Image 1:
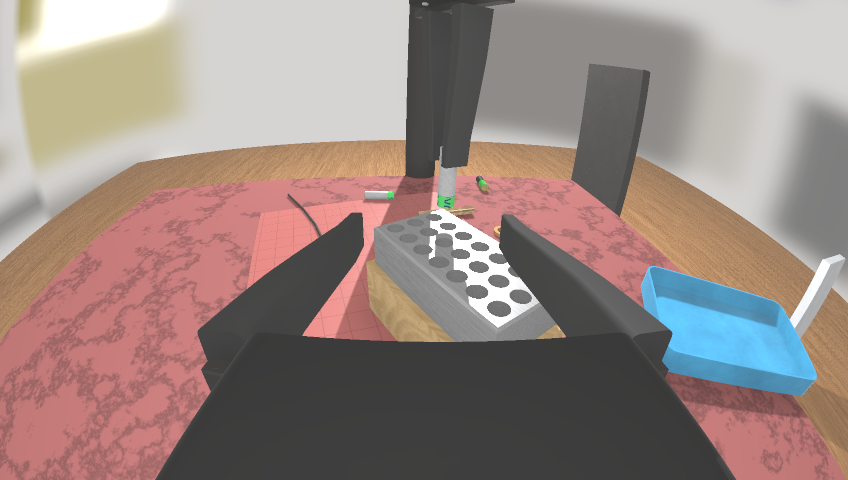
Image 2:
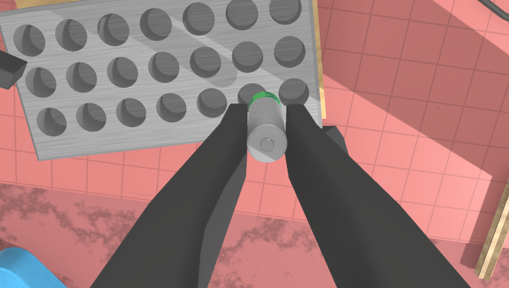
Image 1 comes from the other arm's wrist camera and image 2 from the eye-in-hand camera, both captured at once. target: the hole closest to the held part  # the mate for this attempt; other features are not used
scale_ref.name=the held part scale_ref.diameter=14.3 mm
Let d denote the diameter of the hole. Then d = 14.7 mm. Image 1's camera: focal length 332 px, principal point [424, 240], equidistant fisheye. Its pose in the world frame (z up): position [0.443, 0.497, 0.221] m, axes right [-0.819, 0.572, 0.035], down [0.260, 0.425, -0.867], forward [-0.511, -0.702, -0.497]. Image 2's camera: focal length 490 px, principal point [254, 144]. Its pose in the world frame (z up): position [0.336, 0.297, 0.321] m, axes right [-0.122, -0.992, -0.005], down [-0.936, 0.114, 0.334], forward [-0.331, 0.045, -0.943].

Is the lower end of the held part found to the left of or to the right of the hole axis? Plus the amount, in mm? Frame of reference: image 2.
6 mm right

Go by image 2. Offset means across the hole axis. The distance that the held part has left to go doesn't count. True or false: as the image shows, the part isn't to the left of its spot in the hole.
True

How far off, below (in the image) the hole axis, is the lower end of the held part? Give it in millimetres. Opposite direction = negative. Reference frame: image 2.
0
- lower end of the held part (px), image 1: [445, 205]
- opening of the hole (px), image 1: [448, 226]
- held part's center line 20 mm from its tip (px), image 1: [447, 182]
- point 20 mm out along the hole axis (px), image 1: [449, 204]
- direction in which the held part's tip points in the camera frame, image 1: [-0.03, 0.87, 0.50]
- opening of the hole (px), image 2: [252, 98]
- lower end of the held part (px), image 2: [264, 106]
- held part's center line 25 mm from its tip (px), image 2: [265, 123]
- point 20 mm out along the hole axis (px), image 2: [252, 109]
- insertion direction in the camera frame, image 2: [0.00, -0.33, 0.94]
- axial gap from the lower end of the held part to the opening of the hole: 17 mm
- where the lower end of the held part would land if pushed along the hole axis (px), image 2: [264, 97]
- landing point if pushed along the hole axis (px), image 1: [444, 223]

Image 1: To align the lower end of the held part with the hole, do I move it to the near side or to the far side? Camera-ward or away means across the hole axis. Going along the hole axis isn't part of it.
near side

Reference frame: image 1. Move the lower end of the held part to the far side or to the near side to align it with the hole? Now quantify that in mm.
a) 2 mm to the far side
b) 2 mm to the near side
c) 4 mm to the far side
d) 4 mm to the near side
d
